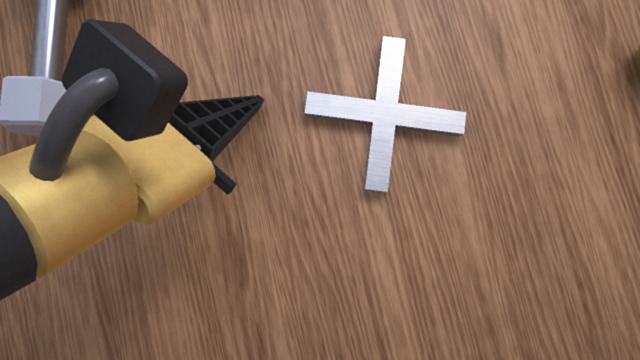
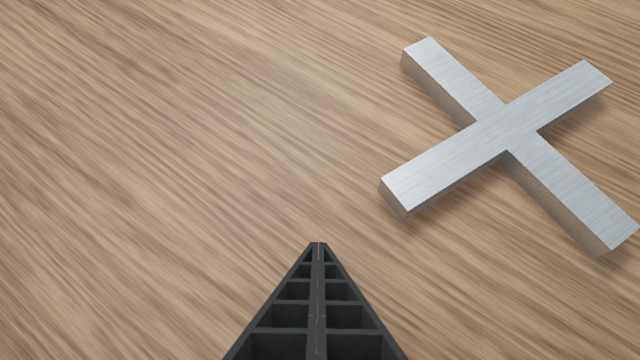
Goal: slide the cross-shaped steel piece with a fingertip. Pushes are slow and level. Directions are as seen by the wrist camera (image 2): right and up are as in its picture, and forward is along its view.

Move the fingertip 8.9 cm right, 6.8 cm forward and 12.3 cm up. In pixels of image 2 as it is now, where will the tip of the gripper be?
(461, 34)

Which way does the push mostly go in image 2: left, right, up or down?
up

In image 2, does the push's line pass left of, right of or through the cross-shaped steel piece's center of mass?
Left of it

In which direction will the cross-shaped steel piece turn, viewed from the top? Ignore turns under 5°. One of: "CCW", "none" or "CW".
CW

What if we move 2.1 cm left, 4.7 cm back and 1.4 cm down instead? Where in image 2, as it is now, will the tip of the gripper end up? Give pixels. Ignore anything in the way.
(252, 328)

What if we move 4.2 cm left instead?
(221, 254)
